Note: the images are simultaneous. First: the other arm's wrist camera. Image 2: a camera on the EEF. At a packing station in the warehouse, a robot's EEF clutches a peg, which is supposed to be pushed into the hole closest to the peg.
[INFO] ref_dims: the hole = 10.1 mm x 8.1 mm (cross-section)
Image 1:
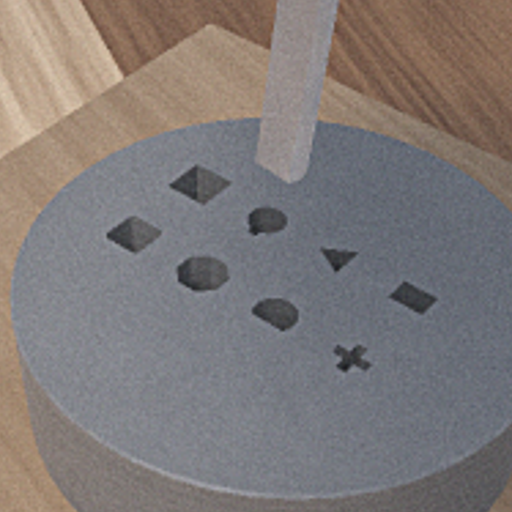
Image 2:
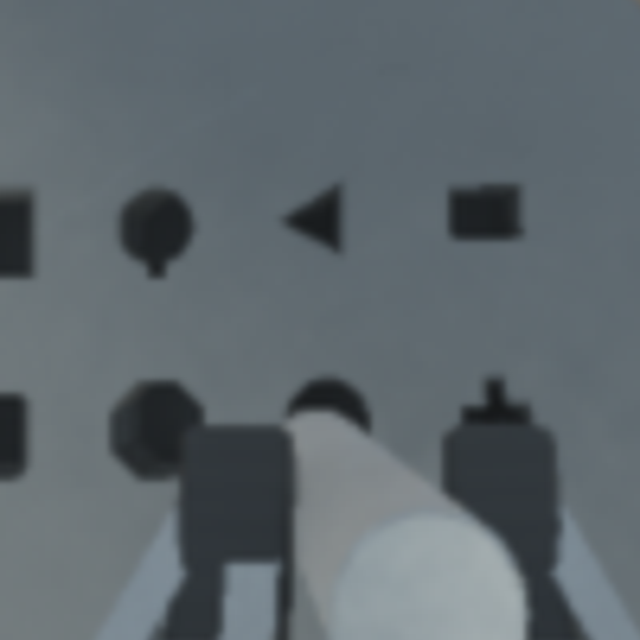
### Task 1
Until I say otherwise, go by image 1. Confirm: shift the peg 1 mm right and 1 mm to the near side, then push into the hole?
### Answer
No. That move goes the wrong way. Tilt the peg's tail end 4 degrees left and 3 degrees to the far side, pivoting on its leading end. Roll it 2 degrees counterclockwise, as seen from its tail end. Move the peg 1 mm right and 1 mm to the far side. Then slide it straight in.
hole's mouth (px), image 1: (275,314)
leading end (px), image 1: (280,166)
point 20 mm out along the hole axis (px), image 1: (280,241)
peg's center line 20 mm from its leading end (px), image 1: (295,75)
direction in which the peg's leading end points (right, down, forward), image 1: [-0.12, 0.58, 0.81]
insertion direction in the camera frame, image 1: [-0.05, 0.63, 0.78]
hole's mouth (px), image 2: (327,422)
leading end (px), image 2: (317,464)
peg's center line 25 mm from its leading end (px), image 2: (336,490)
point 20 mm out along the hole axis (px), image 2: (322,435)
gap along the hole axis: 39 mm
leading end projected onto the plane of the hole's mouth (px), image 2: (327,434)
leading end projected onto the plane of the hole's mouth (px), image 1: (271,317)
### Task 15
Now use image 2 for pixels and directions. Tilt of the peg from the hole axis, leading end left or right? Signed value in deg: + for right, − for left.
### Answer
-5
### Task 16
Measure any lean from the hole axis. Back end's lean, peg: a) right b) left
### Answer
a
